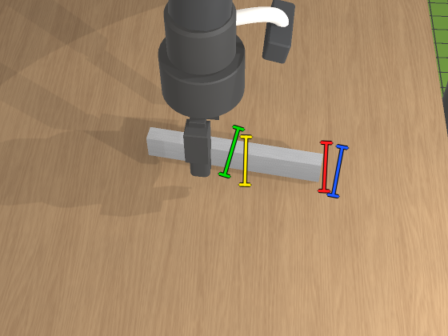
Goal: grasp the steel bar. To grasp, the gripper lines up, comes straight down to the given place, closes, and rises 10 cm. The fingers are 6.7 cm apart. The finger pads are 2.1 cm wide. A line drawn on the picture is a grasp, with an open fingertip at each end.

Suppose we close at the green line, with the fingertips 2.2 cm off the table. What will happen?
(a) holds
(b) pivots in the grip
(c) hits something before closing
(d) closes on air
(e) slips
a
